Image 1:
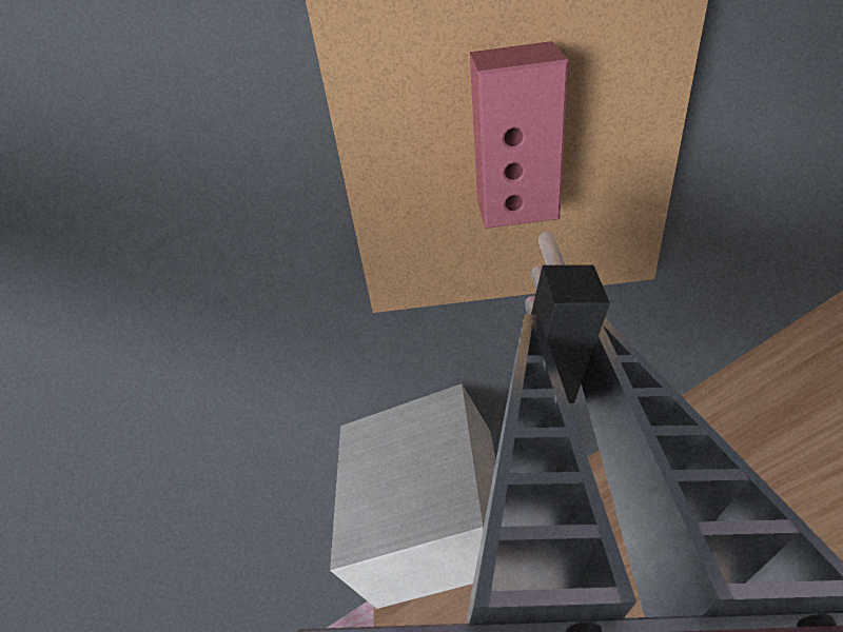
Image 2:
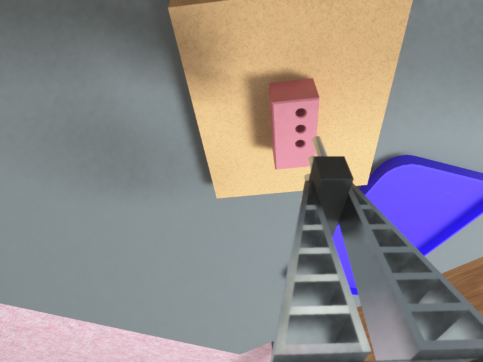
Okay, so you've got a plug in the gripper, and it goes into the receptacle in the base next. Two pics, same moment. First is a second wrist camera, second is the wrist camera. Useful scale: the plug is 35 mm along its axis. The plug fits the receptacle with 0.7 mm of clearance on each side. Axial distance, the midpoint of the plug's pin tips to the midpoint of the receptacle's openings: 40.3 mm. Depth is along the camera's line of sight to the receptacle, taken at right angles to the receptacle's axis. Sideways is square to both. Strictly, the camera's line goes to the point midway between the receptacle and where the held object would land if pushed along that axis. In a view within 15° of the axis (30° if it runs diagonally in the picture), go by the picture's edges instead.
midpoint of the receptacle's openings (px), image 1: [514, 172]
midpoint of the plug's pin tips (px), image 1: [538, 271]
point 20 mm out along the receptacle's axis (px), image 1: [525, 200]
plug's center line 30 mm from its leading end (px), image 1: [561, 344]
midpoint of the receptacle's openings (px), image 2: [300, 129]
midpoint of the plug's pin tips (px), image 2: [312, 159]
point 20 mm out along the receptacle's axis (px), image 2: [305, 151]
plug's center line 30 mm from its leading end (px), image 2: [325, 202]
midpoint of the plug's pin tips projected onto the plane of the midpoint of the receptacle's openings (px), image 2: [300, 112]
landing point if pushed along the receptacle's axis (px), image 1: [514, 205]

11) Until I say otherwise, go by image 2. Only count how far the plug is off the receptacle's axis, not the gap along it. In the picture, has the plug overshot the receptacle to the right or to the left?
It has overshot to the right.

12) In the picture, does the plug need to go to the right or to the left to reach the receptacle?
It needs to go to the left.

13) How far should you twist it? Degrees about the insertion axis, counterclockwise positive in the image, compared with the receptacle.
+8

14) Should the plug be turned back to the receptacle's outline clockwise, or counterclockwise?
counterclockwise

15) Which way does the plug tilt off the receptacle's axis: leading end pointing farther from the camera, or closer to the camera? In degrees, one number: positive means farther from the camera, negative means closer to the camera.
3

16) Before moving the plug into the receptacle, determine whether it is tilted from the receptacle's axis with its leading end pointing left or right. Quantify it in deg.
left, 2°

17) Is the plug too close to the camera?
Yes.

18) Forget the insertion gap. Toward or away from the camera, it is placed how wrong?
Too much toward the camera

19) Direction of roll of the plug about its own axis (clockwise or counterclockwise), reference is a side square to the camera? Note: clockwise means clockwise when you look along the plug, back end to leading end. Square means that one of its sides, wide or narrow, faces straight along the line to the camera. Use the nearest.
clockwise

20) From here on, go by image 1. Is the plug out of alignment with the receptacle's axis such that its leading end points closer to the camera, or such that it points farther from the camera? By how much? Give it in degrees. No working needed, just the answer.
closer, 3°

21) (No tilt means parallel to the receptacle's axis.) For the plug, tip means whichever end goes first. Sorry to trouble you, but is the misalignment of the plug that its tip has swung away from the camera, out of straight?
No
